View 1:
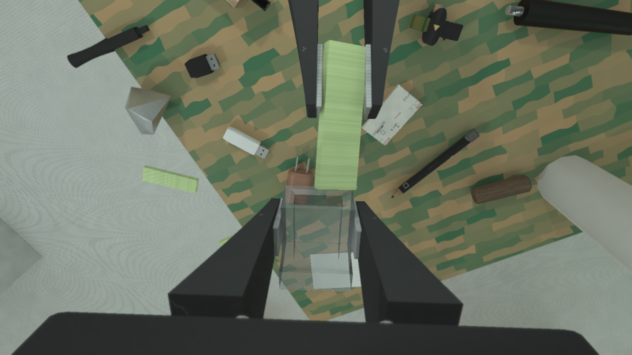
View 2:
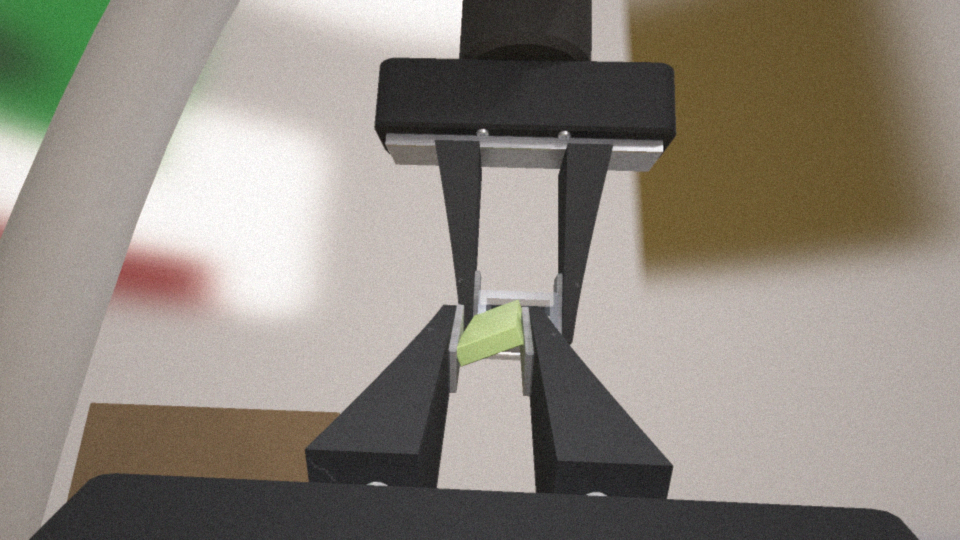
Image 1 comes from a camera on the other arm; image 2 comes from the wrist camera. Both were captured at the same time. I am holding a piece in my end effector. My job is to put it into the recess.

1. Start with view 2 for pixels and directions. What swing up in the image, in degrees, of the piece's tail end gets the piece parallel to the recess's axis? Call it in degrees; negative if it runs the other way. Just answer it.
22
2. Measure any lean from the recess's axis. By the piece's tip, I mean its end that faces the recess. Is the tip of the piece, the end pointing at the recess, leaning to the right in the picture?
Yes
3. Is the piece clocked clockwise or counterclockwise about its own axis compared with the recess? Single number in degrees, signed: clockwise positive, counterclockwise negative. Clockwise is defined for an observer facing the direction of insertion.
-22
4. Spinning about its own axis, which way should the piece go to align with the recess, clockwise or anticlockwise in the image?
It should go clockwise.
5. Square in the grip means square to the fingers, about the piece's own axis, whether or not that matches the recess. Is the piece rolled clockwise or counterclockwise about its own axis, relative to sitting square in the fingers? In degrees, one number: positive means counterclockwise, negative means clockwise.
23
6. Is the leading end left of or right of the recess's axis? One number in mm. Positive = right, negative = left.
-7.4
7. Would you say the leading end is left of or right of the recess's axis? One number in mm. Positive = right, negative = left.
-7.4
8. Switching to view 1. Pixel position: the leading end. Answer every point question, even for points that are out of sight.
[335, 189]
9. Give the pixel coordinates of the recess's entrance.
[318, 197]
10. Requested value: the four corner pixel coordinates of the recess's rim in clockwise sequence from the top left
[294, 191], [342, 192], [342, 203], [293, 201]
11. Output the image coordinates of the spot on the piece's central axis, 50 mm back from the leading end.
[344, 73]
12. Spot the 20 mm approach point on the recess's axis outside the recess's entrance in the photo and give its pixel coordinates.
[319, 156]
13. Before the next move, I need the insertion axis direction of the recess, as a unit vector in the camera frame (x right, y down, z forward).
[-0.02, 0.88, 0.47]
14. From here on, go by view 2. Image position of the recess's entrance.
[517, 314]
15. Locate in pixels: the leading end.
[498, 313]
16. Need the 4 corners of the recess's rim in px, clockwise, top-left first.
[490, 302], [545, 304], [545, 327], [489, 324]
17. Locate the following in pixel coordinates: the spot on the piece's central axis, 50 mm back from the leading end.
[490, 338]
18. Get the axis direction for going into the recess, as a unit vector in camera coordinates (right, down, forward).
[0.03, 0.31, 0.95]
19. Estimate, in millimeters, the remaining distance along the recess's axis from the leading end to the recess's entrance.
3.6 mm
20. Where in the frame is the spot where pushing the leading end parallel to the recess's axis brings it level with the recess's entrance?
[498, 316]
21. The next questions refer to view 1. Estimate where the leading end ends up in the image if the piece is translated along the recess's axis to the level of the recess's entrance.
[334, 196]
